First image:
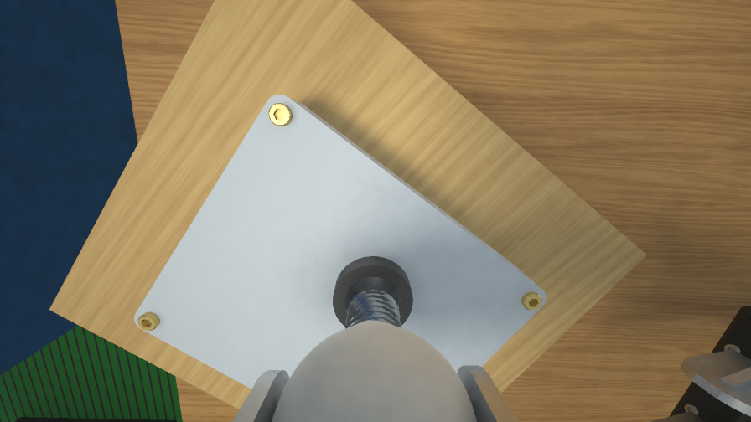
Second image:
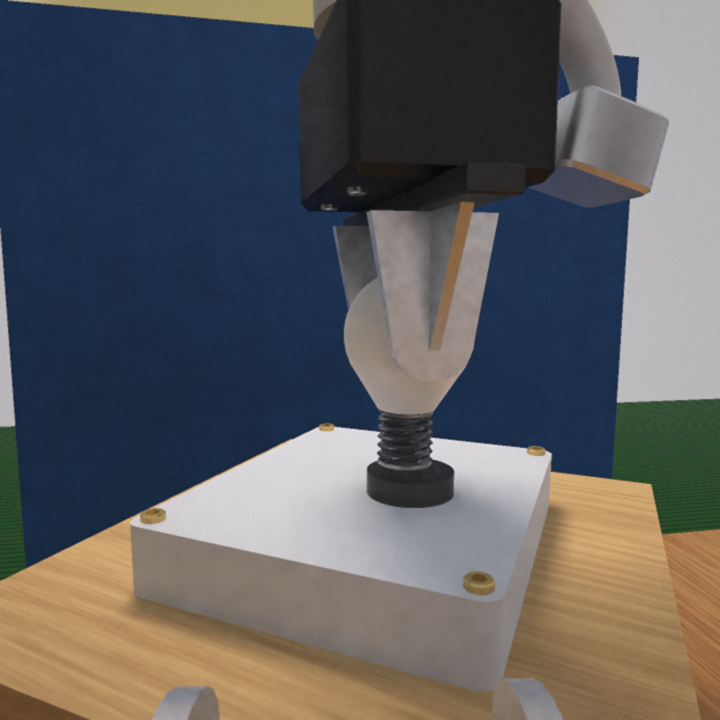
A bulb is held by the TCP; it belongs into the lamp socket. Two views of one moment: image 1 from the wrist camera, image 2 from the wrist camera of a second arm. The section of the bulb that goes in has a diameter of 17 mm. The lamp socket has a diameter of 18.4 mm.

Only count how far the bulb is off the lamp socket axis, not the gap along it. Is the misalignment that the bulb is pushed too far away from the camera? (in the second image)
No
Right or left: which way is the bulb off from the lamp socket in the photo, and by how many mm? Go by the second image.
Left, 1.9 mm
